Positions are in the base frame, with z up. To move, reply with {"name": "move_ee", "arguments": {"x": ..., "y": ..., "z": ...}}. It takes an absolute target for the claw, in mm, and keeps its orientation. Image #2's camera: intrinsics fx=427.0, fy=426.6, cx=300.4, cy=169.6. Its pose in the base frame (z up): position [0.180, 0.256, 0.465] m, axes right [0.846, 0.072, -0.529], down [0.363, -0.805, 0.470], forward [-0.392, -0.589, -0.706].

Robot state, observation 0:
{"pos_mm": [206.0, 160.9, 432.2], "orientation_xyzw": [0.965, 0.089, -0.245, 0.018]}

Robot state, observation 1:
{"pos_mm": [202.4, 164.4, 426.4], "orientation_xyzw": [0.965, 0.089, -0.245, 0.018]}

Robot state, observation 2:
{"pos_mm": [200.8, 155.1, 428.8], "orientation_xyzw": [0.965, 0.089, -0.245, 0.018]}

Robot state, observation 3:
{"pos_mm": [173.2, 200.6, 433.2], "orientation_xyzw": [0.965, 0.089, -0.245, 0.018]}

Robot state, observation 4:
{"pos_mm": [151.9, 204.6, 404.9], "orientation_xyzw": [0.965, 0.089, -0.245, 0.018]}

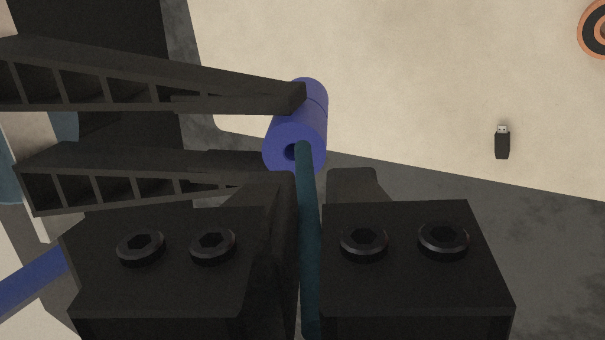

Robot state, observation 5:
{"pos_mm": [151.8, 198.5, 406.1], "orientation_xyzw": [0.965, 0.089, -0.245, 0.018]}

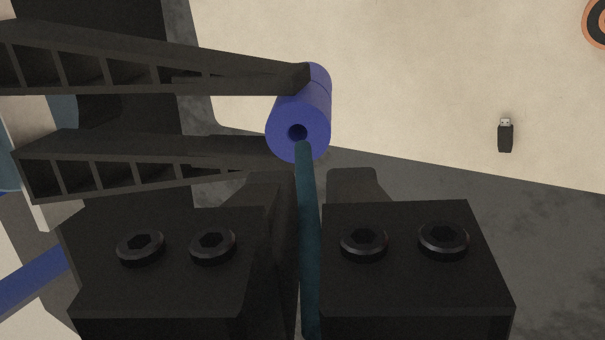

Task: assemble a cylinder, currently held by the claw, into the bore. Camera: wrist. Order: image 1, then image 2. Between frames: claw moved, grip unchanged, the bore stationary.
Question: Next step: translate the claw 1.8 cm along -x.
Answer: {"name": "move_ee", "arguments": {"x": 133.8, "y": 198.5, "z": 406.1}}

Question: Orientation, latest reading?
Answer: [0.965, 0.089, -0.245, 0.018]

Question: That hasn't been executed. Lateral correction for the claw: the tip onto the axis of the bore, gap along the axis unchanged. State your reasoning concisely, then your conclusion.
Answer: Now at [151.8, 198.5, 406.1]
Move by [-1.8, -0.1, 0.9]
x: 151.8 - 1.8 = 150.0
y: 198.5 - 0.1 = 198.4
z: 406.1 + 0.9 = 407.0
Answer: {"name": "move_ee", "arguments": {"x": 150.0, "y": 198.4, "z": 407.0}}
